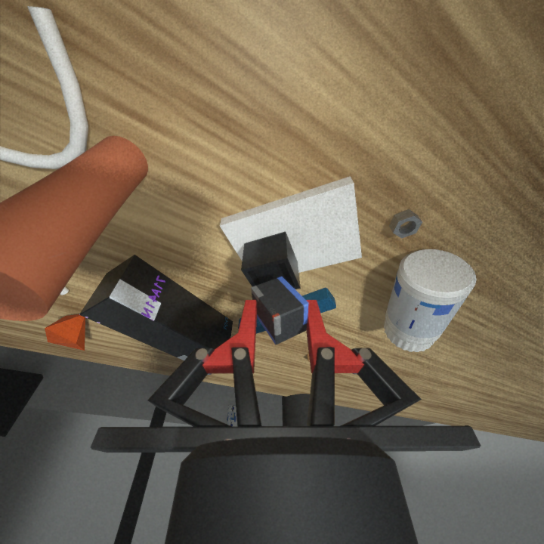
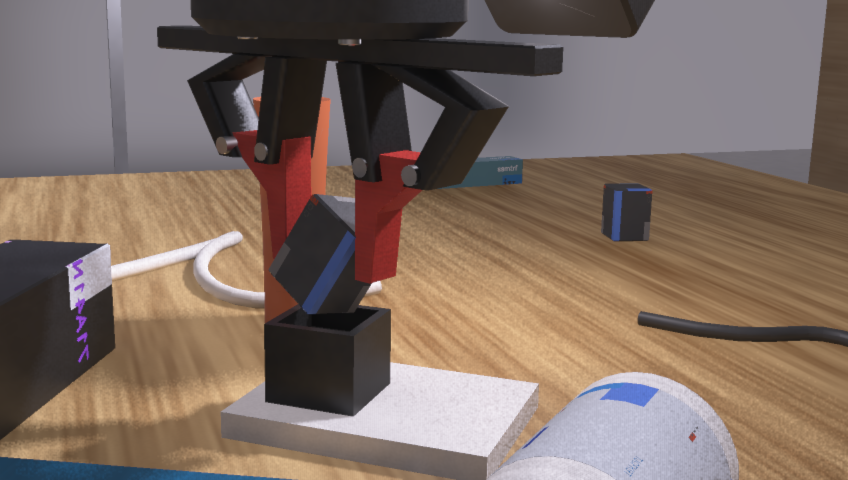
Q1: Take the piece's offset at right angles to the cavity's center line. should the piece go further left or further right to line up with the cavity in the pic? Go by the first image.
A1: further right
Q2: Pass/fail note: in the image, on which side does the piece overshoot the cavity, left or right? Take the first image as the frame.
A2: Left
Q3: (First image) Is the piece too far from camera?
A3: Yes
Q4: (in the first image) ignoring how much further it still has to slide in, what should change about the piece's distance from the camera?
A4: make it closer
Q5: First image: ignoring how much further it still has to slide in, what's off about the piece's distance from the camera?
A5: it's too far
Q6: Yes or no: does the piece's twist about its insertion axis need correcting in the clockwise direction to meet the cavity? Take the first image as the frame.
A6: No
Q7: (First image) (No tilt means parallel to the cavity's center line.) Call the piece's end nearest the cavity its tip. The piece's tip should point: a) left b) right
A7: b
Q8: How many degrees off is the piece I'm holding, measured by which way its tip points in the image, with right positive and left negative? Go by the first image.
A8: -28°
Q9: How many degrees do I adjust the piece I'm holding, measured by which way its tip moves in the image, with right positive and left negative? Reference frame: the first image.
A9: 28°
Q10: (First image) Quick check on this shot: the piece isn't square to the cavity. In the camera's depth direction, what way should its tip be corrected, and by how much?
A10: Toward the camera, 14°
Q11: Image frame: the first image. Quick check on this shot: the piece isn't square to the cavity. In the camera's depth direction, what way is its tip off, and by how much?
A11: Away from the camera, 14°
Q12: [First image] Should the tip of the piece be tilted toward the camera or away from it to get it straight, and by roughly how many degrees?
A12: Toward the camera, 14°
